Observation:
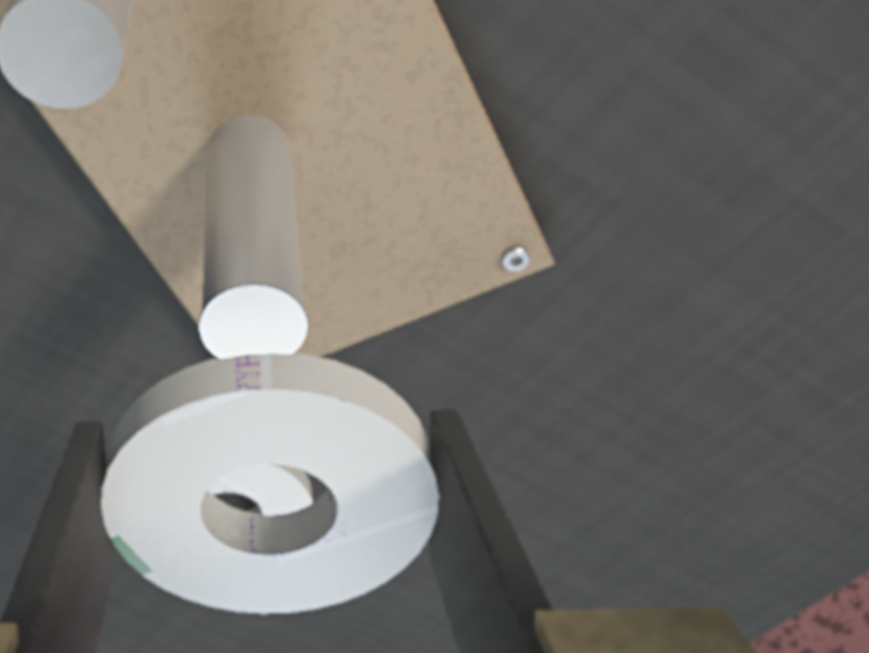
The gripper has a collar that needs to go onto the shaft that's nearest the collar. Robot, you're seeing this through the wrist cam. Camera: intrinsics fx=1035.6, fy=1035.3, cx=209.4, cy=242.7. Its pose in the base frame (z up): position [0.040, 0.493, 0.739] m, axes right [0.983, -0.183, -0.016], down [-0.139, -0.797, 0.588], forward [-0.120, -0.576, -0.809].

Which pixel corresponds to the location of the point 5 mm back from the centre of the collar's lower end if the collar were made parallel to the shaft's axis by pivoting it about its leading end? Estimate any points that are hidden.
(269, 506)

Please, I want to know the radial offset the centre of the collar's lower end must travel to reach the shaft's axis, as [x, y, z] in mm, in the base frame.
[-0.9, 2.1, 0.0]

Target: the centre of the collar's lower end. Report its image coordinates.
(267, 470)

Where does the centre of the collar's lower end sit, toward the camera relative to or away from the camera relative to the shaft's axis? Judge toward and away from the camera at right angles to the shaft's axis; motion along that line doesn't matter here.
Away

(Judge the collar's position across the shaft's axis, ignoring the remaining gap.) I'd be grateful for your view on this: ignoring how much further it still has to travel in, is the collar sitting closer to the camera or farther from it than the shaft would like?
farther

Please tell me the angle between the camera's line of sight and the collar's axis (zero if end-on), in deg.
48 degrees

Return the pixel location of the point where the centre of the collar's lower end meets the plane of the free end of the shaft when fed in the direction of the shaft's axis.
(262, 338)

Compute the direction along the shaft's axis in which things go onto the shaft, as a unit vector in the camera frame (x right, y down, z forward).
[0.02, -0.59, 0.81]

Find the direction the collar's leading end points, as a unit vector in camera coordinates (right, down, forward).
[0.02, -0.58, 0.81]

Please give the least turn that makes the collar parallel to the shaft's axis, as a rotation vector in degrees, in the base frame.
[0, 0, 0]

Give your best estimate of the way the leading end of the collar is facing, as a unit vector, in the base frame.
[0.00, -0.01, -1.00]

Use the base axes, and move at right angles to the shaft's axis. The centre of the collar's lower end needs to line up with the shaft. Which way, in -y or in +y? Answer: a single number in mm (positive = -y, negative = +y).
-2.1

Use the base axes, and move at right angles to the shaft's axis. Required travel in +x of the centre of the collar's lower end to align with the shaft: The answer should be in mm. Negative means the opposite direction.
-0.9

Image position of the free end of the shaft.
(253, 327)

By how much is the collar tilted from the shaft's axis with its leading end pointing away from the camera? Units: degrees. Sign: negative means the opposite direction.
0

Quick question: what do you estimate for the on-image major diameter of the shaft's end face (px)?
104 px

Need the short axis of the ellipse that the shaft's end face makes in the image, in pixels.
79 px
